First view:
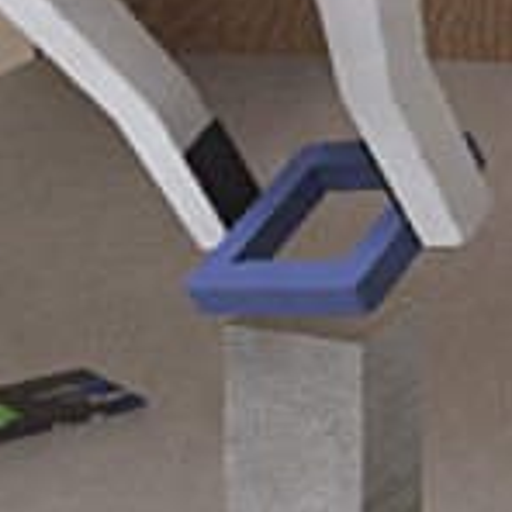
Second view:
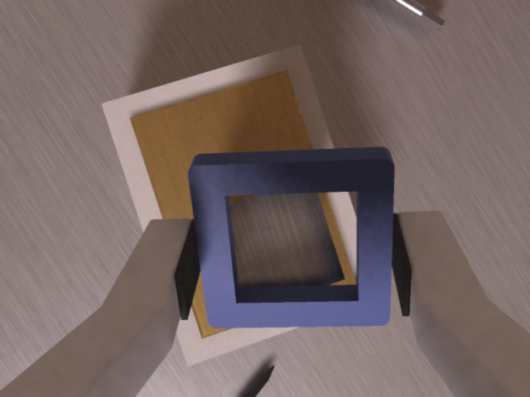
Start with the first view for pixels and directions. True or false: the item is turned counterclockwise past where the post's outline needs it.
False
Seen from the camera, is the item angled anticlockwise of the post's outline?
No
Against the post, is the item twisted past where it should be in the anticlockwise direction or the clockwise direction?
clockwise
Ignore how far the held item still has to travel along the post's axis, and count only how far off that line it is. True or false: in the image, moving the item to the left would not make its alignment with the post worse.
True
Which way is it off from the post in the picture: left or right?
Right
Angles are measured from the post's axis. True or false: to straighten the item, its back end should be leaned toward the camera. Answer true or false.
false
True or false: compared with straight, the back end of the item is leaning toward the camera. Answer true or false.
true
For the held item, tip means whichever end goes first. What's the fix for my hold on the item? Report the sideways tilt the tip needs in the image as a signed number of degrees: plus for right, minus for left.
-26°
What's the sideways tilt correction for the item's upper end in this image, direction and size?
Right, 26°
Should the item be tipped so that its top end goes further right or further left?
right
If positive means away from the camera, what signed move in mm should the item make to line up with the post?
-1 mm
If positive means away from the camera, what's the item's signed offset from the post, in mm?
+1 mm
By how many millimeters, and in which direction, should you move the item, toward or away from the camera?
1 mm toward the camera
